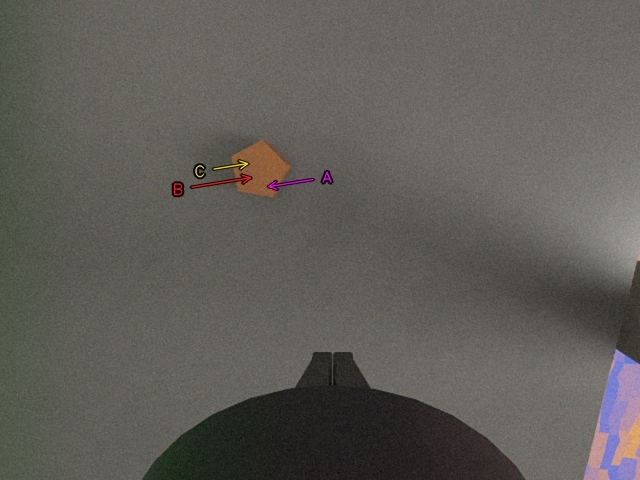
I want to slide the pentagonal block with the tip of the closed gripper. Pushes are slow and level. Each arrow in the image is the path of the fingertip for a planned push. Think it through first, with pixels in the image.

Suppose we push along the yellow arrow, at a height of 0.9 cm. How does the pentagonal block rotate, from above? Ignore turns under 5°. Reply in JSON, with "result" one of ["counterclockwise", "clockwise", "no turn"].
Center of mass: (260, 169)
Path: (213, 169) to (247, 163)
Looking along the push, its line passes 0.6 cm left of the center of mass.
Pushing on the left turns it clockwise.
Answer: {"result": "clockwise"}
